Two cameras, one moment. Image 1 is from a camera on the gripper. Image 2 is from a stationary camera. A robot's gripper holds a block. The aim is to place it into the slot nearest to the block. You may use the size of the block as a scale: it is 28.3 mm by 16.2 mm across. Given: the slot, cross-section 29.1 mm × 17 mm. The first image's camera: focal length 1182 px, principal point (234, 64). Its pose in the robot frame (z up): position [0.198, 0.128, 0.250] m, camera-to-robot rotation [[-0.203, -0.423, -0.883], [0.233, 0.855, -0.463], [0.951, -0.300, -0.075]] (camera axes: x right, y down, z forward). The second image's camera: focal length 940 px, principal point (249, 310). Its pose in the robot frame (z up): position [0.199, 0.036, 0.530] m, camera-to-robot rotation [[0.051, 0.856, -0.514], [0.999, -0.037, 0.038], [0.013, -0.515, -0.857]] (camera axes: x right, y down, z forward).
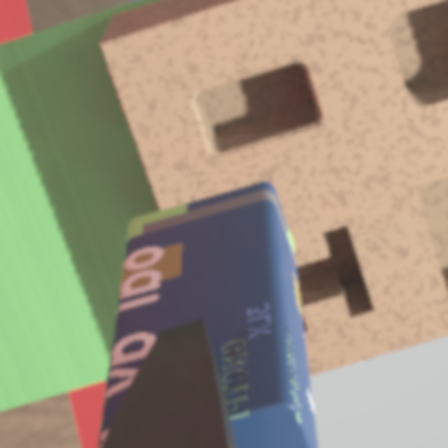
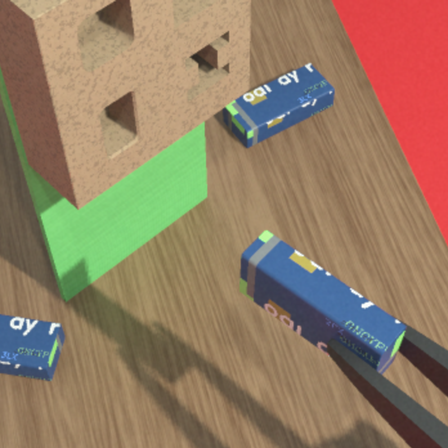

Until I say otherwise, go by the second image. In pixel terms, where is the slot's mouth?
(120, 126)
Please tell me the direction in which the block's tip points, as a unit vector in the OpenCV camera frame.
[-0.77, -0.56, 0.30]
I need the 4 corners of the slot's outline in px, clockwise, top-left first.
(100, 112), (132, 91), (139, 138), (109, 159)
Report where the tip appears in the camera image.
(252, 261)
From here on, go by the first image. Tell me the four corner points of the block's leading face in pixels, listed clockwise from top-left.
(125, 219), (271, 178), (296, 251), (153, 291)
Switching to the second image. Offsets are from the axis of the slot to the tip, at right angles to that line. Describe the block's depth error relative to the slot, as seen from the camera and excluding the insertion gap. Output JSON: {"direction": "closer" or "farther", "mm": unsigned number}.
{"direction": "farther", "mm": 7.6}
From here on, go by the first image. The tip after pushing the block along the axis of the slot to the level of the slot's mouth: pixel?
(217, 110)
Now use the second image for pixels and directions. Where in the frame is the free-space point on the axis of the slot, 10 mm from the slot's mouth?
(136, 139)
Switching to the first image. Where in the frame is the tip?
(211, 235)
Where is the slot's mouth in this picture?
(257, 109)
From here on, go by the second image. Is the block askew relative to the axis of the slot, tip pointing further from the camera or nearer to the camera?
Nearer
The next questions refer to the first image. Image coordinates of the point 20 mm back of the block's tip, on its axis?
(211, 292)
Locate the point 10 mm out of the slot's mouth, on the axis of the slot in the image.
(258, 120)
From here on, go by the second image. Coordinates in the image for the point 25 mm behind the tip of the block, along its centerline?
(302, 296)
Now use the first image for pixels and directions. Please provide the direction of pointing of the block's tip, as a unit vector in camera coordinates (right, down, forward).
[-0.01, -0.35, 0.94]
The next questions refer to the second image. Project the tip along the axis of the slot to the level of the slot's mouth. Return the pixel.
(118, 144)
